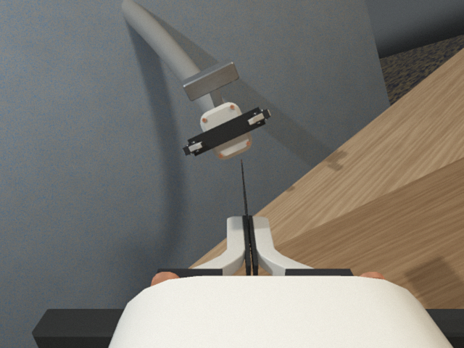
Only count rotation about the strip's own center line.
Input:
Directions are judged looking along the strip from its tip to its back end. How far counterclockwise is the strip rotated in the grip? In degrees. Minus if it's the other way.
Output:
-5.1
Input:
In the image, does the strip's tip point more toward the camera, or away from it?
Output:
away
